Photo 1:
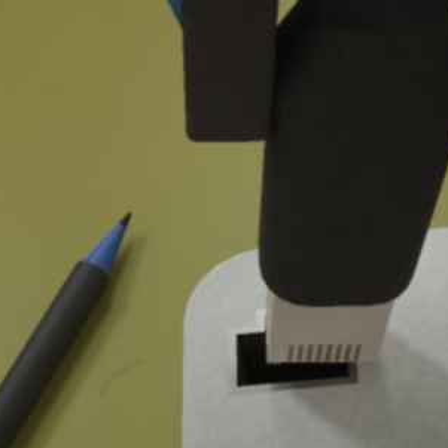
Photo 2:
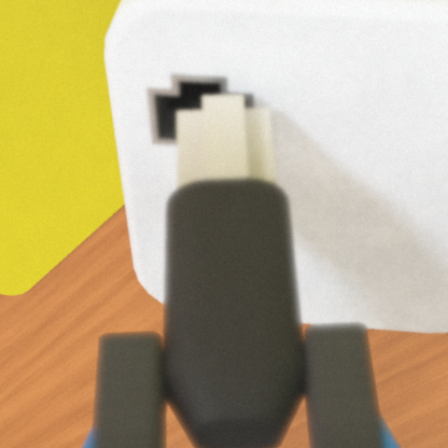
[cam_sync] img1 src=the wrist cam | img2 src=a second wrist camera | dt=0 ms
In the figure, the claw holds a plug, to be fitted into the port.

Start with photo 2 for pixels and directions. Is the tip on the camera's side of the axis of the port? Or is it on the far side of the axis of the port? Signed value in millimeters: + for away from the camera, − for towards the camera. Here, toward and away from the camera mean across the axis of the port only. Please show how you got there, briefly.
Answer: Photo 2: tip at x=224, y=128, port at x=201, y=119
Photo 1: tip at x=320, y=336, port at x=291, y=355
Let g be the gap along the axis, d the offset away from photo 2's camera, and s the offset to the right in photo 2
s ≈ 3.2 mm
In photo 2 it looks 0.3 mm out along the axis: 0.59 g + 0.81 d - 0.02 s = 0.3
In photo 1 it looks 1.5 mm out along the axis: 0.57 g - 0.78 d - 0.27 s = 1.5
Solving: g = 2.4 mm, d = -1.3 mm
Final answer: -1.3
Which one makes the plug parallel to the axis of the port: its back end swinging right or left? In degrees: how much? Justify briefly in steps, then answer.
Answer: Tip at x=224, y=128
30 mm back along its center line: x=232, y=312
If it were straight, that would be at x=186, y=294
The difference has a component of 48.9 px right
At about 9.31 px/mm, that's 48.9 / 9.31 = 5.3 mm
Its back end leans asin(5.3 / 30) = 10° that way, so its tip points left
Final answer: 10 degrees left
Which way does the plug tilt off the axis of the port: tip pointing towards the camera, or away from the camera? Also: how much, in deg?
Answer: 3 degrees towards
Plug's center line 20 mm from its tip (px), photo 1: x=340, y=223
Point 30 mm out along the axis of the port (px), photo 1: x=257, y=158
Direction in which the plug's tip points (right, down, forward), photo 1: [0.01, 0.43, 0.90]
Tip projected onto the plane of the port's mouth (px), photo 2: x=226, y=117
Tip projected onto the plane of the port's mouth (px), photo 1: x=321, y=348
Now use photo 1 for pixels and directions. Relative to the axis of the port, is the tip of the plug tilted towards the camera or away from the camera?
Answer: Away
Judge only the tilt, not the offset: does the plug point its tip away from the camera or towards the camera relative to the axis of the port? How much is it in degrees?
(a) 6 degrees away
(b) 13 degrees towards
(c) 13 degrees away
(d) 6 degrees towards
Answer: a
